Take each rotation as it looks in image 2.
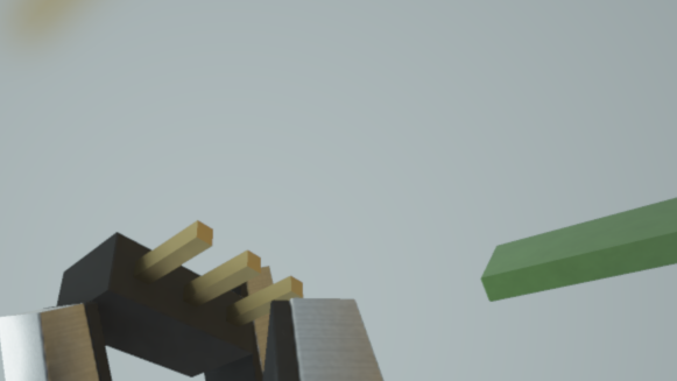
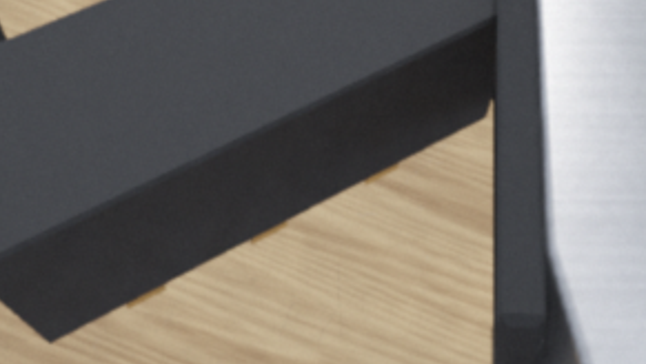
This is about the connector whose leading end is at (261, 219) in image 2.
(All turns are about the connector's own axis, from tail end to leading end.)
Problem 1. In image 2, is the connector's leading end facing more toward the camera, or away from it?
Away
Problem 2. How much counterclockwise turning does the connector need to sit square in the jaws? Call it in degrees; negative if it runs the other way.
-31
